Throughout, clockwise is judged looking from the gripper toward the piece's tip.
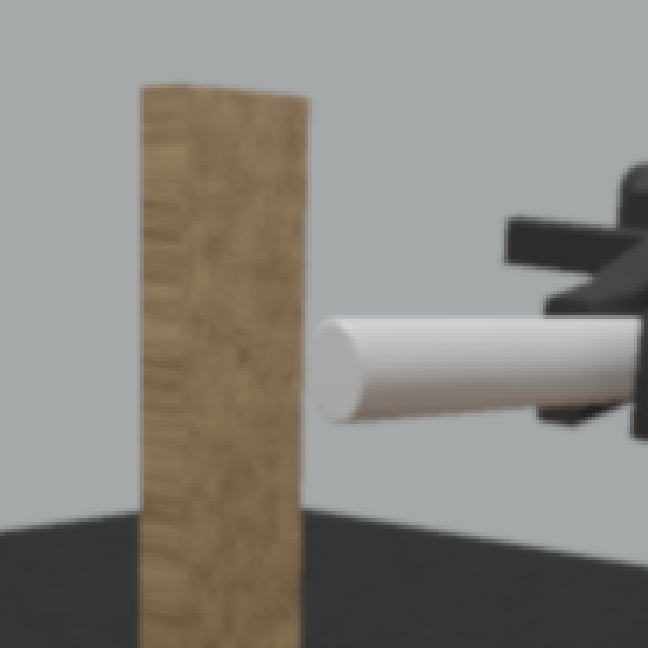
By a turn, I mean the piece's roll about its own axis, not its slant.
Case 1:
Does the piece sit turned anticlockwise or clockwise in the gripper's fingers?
Clockwise
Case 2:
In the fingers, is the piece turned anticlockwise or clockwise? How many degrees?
Clockwise, 16°
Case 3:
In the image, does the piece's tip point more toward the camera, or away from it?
Toward
